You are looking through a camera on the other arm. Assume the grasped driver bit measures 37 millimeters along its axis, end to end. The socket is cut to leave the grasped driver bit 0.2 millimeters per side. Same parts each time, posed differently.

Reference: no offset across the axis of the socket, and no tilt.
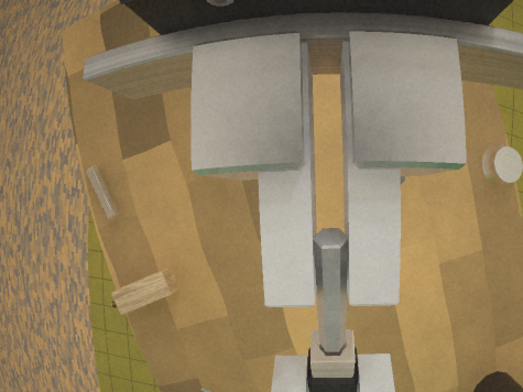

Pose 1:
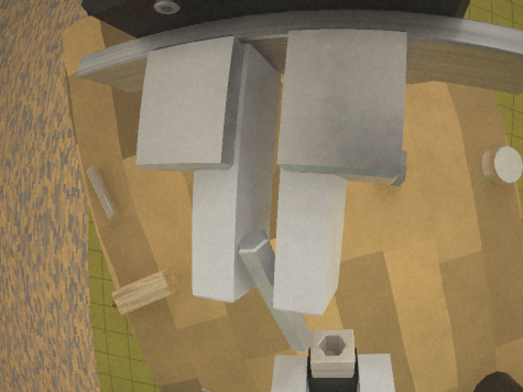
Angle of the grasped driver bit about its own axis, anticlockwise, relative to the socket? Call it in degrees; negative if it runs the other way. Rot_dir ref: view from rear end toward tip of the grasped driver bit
-11
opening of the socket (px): (332, 344)
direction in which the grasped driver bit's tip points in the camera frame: [0.23, 0.70, 0.68]
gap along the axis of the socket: 1.9 mm

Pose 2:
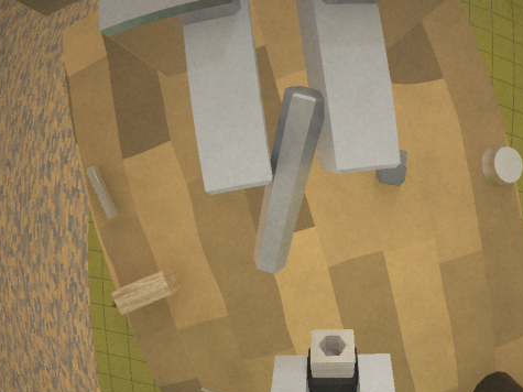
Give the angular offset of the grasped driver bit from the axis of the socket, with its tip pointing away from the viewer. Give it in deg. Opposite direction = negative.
2
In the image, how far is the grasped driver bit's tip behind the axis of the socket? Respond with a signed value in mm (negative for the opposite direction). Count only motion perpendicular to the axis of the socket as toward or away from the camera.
2.6
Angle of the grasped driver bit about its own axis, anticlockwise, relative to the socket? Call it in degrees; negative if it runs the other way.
-7
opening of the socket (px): (332, 344)
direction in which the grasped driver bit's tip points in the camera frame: [-0.24, 0.70, 0.67]
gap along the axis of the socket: 29.9 mm

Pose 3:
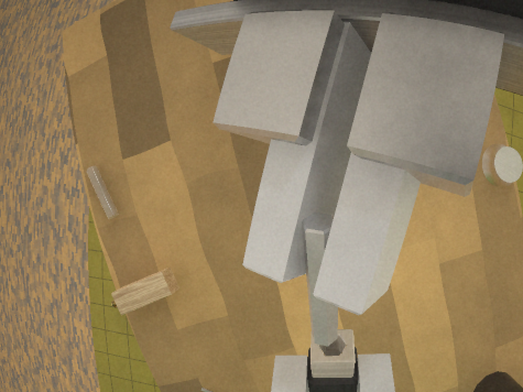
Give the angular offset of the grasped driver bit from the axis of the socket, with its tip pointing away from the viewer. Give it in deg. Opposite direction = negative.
0
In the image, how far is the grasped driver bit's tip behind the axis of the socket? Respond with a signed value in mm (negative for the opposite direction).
-0.5
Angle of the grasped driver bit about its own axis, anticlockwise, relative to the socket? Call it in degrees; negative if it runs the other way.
-16
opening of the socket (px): (332, 344)
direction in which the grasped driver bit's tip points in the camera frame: [0.04, 0.72, 0.69]
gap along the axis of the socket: 4.8 mm

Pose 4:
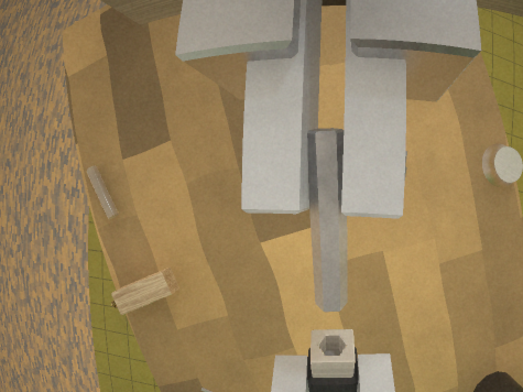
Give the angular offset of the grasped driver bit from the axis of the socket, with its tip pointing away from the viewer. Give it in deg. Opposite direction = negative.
-15
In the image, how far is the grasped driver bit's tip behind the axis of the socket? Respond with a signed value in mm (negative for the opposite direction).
-3.3
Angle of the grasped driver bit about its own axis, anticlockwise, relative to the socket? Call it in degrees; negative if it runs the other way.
2
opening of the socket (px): (332, 344)
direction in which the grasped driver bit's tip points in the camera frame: [0.05, 0.88, 0.47]
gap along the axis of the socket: 21.3 mm
